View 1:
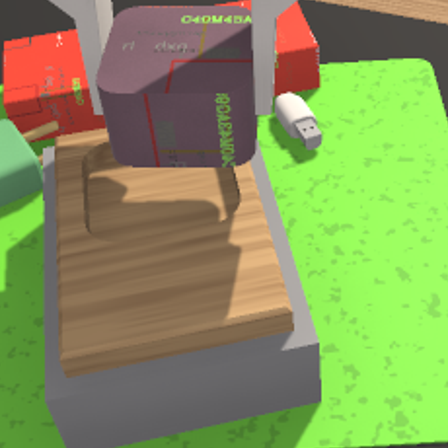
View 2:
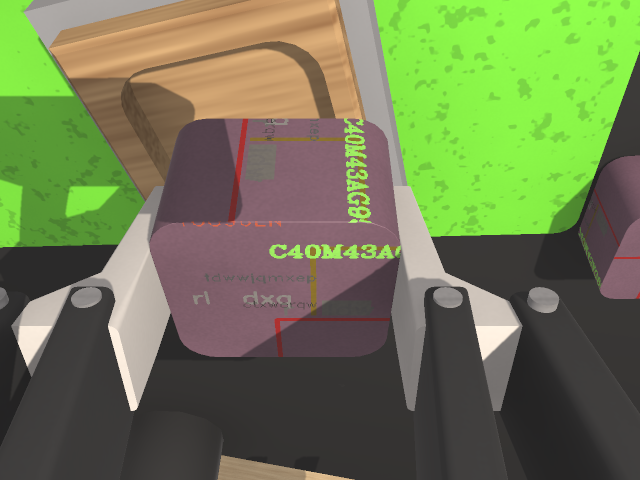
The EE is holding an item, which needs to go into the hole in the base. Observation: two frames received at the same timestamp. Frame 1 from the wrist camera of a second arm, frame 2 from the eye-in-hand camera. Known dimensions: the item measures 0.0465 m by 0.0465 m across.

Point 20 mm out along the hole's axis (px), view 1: (149, 136)
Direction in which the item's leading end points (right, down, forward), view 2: [0.00, -0.75, 0.66]
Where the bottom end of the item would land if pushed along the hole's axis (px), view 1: (198, 173)
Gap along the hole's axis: 24 mm
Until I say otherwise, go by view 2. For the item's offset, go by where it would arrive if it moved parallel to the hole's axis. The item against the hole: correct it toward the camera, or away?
away
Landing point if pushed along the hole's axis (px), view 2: (292, 136)
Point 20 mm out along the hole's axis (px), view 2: (231, 193)
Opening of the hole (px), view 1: (159, 179)
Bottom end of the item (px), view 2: (285, 197)
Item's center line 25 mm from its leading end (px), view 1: (181, 59)
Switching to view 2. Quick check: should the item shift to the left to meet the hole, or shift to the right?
It should shift to the left.
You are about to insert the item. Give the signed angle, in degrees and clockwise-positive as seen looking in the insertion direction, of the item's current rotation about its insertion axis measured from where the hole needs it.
+14°
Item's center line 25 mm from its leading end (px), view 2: (280, 281)
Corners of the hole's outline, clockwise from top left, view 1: (80, 145), (221, 121), (246, 217), (86, 247)
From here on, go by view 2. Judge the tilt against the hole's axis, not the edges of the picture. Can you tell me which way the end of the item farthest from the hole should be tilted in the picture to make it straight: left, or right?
Left
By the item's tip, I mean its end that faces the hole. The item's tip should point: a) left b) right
b
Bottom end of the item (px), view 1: (189, 120)
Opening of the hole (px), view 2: (241, 143)
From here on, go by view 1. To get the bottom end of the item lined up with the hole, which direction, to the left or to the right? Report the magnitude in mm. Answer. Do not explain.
Left, 14 mm
